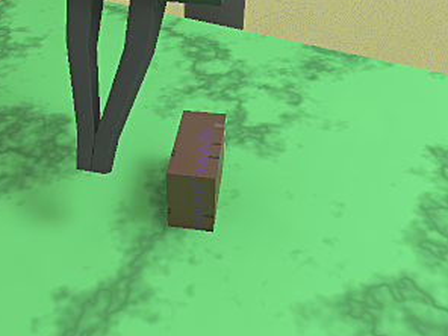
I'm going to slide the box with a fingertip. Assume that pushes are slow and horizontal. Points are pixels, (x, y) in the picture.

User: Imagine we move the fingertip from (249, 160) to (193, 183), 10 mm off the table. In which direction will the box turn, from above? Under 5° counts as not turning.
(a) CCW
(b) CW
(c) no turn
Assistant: a
